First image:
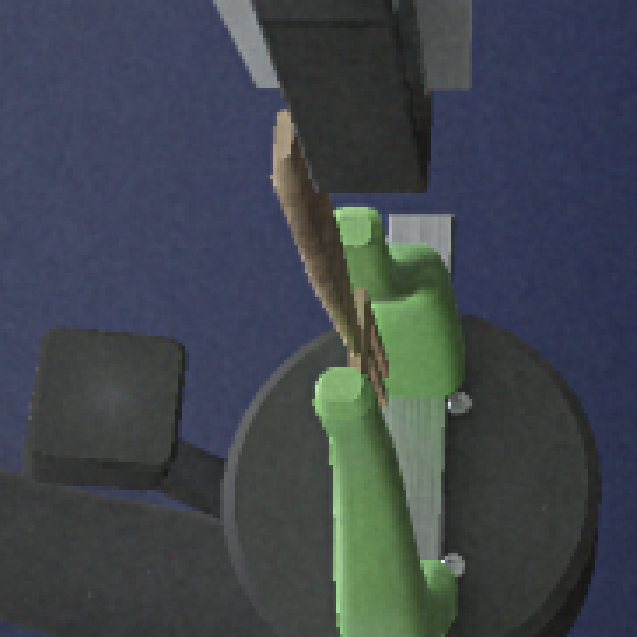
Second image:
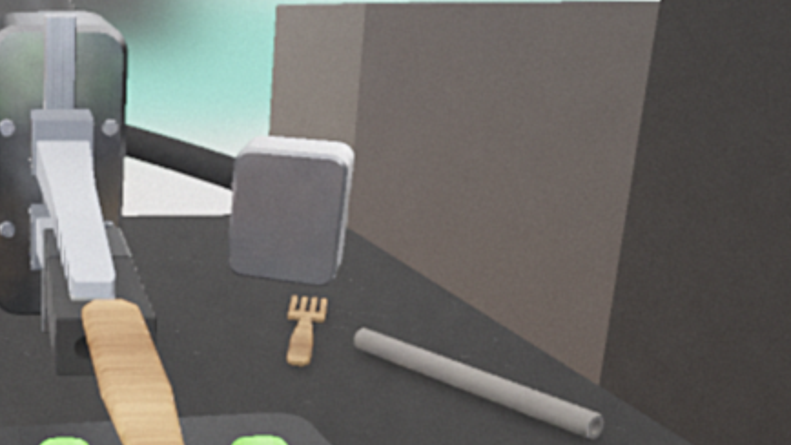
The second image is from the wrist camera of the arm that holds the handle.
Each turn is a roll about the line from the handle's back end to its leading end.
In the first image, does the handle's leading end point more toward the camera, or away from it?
toward

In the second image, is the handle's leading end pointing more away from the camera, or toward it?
away

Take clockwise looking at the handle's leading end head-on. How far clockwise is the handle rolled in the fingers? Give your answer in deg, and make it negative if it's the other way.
0
